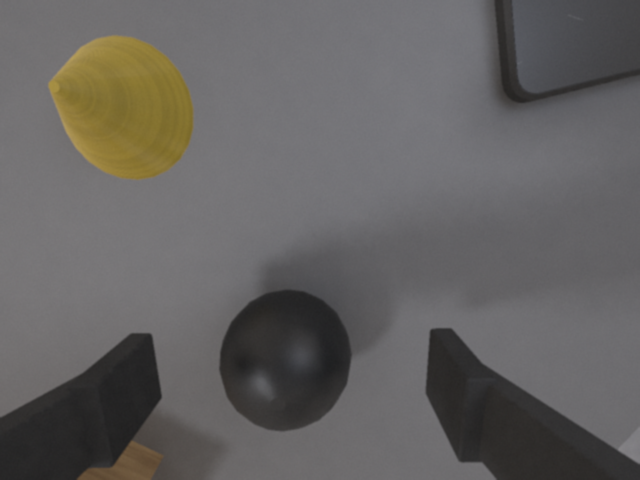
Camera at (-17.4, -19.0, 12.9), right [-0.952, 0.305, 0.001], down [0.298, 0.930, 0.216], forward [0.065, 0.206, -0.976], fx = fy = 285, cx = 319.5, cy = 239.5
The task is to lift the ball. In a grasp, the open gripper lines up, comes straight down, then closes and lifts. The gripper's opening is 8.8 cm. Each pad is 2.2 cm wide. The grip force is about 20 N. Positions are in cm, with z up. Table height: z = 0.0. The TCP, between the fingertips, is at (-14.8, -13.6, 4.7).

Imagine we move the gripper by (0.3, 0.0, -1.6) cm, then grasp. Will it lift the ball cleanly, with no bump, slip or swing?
Yes.
